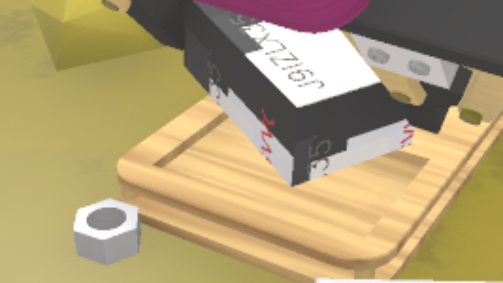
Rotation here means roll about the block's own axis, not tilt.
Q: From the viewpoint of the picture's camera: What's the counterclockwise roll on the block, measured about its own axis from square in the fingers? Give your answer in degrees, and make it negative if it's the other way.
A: -29
